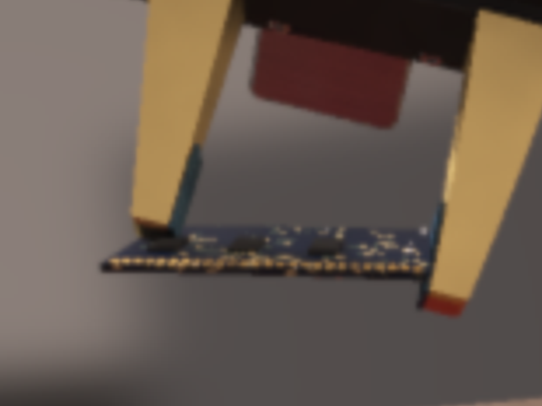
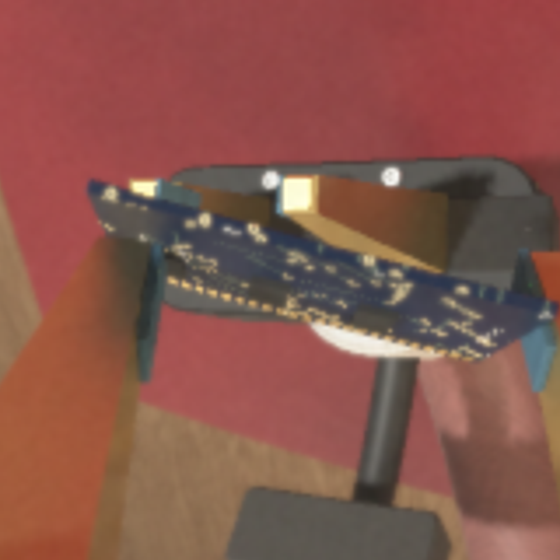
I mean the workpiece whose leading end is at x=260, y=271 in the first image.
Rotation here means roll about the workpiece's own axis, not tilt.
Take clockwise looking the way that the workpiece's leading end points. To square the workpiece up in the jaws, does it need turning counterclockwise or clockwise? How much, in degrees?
13° counterclockwise
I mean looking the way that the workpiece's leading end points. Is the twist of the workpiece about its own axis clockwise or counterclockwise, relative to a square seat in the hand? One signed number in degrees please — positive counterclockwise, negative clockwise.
-13
